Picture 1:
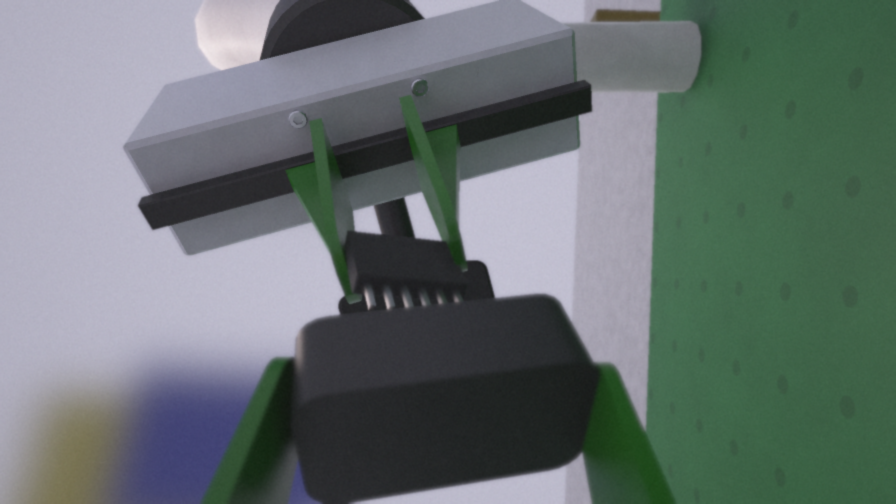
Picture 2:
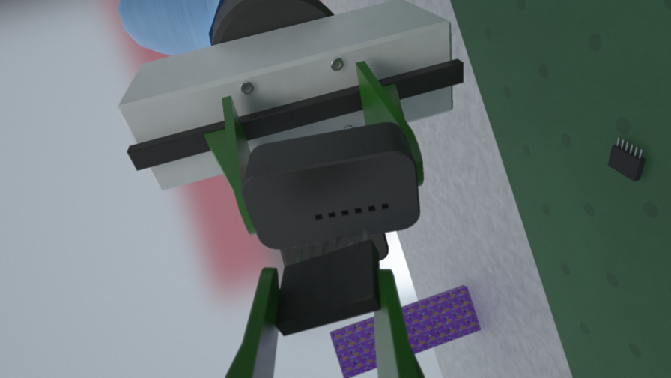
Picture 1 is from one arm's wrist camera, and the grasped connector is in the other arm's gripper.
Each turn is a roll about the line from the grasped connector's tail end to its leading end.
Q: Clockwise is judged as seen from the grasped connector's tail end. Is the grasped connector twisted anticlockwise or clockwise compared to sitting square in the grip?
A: anticlockwise
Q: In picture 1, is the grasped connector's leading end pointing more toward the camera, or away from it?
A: toward
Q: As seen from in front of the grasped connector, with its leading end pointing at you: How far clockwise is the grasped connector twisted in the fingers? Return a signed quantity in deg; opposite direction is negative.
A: 27
